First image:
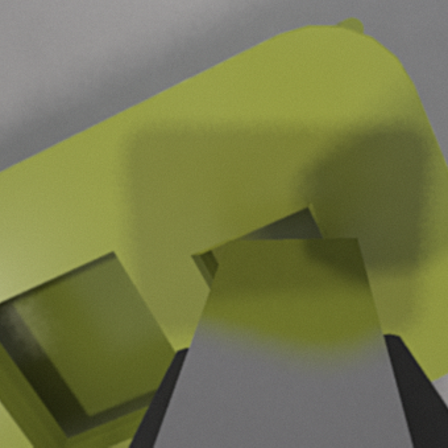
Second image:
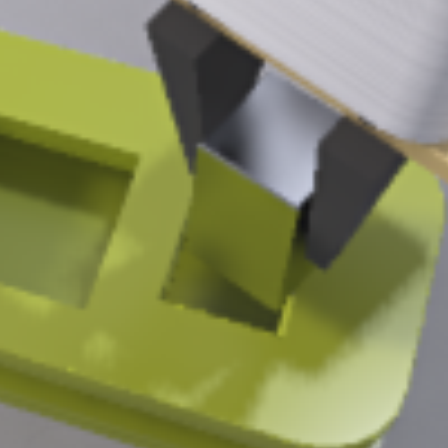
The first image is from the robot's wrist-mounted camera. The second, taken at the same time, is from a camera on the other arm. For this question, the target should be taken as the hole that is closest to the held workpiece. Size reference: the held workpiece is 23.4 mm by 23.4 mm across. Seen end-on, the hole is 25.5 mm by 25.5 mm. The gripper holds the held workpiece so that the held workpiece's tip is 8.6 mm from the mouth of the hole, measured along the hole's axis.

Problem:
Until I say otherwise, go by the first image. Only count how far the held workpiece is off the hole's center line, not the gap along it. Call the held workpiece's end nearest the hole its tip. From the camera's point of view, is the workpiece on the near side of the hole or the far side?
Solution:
The near side.
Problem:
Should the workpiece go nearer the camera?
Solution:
No
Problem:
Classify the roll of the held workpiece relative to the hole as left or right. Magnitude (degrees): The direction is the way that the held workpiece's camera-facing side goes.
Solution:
right, 22°
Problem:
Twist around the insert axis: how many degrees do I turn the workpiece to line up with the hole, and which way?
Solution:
22°, counterclockwise
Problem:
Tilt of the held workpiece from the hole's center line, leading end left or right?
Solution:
right
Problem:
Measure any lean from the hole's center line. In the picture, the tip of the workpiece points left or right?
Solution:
right
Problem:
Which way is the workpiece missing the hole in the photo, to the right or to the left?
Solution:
It's missing it to the right.
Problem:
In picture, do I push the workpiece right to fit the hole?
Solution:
No
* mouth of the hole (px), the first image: (279, 284)
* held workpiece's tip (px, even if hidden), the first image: (295, 294)
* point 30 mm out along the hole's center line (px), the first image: (276, 411)
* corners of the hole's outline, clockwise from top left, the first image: (197, 257), (308, 208), (358, 309), (251, 353)
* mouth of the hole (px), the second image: (236, 266)
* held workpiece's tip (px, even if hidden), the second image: (263, 245)
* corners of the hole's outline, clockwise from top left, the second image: (195, 204), (305, 236), (279, 332), (164, 297)
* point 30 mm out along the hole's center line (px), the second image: (256, 192)
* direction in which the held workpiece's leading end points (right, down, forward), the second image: [0.07, 0.55, 0.83]
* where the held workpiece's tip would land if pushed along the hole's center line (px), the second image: (257, 265)
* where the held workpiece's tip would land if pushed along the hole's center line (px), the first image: (293, 269)
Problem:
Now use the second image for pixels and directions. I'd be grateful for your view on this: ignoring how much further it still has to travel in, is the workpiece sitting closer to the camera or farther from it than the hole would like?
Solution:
farther
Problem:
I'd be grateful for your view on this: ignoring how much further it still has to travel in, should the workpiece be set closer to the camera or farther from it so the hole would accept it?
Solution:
closer
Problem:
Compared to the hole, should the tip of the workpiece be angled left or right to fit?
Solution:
Left.
